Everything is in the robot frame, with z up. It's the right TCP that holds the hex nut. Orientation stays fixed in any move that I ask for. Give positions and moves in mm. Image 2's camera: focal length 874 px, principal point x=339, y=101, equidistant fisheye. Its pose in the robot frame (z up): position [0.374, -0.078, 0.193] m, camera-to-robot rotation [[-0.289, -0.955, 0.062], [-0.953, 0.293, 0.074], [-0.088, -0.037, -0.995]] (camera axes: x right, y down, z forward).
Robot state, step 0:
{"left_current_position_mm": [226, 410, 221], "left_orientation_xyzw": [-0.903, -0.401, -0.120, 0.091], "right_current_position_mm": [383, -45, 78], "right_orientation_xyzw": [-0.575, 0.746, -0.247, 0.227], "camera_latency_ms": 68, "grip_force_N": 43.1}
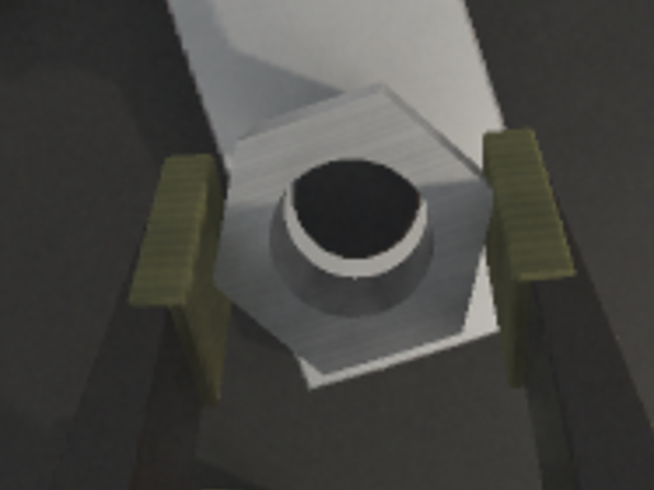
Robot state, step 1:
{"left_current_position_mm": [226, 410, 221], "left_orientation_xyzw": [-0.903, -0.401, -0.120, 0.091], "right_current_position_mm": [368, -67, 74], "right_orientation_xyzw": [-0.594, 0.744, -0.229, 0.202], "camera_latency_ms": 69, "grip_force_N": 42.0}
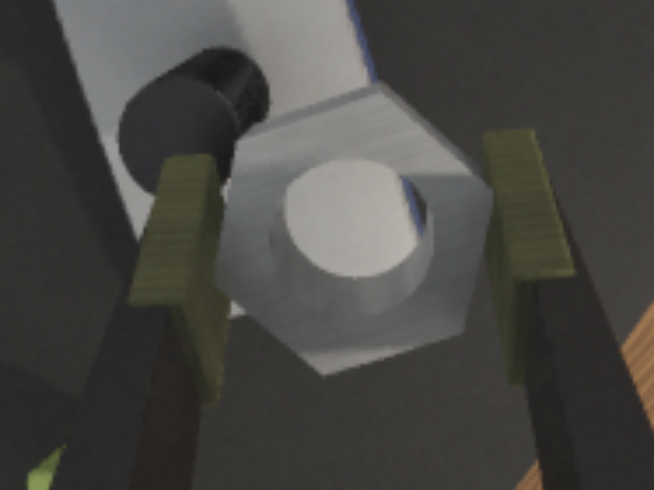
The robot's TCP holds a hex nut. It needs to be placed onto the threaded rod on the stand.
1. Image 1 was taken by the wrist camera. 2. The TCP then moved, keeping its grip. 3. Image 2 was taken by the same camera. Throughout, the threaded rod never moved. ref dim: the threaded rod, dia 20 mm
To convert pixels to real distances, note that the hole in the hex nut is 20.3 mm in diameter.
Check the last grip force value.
42.0 N
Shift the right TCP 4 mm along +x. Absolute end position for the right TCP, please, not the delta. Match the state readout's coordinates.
[372, -67, 74]
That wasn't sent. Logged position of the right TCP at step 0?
[383, -45, 78]
